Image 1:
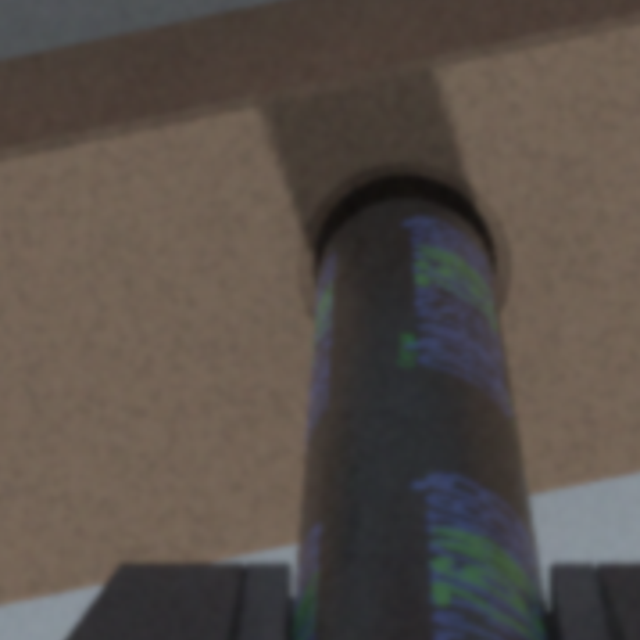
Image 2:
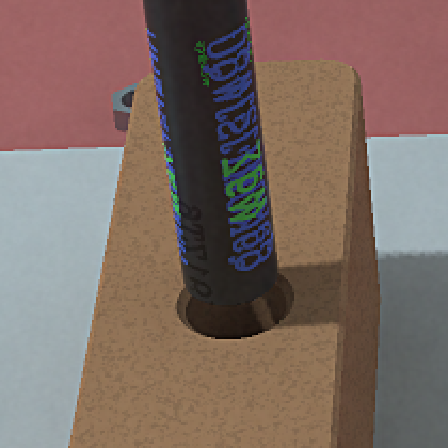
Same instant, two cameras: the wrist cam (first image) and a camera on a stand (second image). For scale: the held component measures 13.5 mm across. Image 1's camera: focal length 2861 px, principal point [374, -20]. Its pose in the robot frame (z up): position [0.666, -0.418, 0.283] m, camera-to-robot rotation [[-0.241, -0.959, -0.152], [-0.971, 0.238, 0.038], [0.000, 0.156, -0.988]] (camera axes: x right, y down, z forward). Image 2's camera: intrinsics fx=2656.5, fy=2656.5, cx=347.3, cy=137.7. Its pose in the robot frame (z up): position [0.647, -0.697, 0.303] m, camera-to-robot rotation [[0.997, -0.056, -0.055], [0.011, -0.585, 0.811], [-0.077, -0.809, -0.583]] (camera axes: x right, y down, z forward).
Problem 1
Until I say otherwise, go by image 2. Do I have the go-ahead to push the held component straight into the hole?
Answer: Yes. It's lined up and straight, so guide it straight in.
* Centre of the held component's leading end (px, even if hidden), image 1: [405, 281]
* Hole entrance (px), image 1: [404, 268]
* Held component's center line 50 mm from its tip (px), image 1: [415, 501]
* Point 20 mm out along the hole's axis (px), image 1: [407, 340]
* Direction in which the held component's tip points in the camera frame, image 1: [0.00, -0.16, 0.99]
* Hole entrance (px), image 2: [235, 301]
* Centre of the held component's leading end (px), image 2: [231, 280]
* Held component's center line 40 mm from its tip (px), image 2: [200, 44]
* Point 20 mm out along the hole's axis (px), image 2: [220, 188]
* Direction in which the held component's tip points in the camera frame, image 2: [0.08, 0.81, 0.58]
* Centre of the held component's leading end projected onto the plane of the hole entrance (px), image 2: [234, 301]
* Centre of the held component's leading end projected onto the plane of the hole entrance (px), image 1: [405, 269]
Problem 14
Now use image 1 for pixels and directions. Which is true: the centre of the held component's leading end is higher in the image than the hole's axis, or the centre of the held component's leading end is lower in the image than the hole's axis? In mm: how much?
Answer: Lower, 0.1 mm
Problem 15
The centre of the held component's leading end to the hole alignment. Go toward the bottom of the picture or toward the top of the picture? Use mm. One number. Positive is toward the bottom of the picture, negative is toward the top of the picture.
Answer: -0.1
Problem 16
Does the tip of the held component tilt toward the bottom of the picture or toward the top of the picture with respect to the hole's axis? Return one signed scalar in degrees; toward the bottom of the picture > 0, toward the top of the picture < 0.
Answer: 0
